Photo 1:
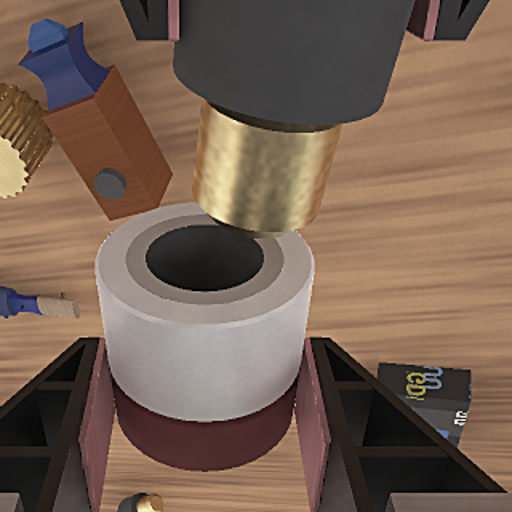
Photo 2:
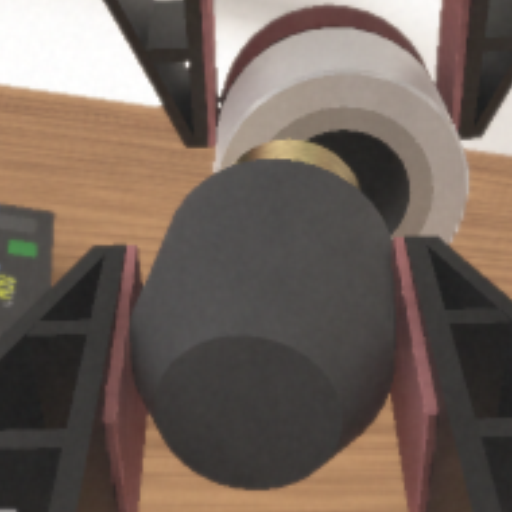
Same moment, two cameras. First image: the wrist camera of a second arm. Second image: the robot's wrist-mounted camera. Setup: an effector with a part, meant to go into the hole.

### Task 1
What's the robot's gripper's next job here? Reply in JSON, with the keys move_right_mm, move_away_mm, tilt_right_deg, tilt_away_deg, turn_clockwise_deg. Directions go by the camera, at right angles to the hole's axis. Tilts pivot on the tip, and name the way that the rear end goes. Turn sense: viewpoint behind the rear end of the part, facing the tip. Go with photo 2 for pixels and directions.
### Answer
{"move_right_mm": 4.8, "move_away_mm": 3.6, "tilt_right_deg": 7, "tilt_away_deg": 1, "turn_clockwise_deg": 0}
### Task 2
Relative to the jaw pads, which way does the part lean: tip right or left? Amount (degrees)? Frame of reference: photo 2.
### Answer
Right, 7°
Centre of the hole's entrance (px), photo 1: [204, 256]
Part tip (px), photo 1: [252, 214]
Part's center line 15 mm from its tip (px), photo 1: [281, 66]
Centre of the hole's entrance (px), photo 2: [340, 195]
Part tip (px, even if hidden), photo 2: [292, 199]
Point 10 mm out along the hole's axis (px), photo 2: [348, 238]
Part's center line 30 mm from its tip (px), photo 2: [256, 371]
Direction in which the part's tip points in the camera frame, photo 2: [0.13, -0.51, 0.85]
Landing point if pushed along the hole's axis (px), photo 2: [289, 170]
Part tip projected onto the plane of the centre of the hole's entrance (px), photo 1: [249, 270]
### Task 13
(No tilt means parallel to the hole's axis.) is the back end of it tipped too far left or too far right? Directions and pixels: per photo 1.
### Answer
right
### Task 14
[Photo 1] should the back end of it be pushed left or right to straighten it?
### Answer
left
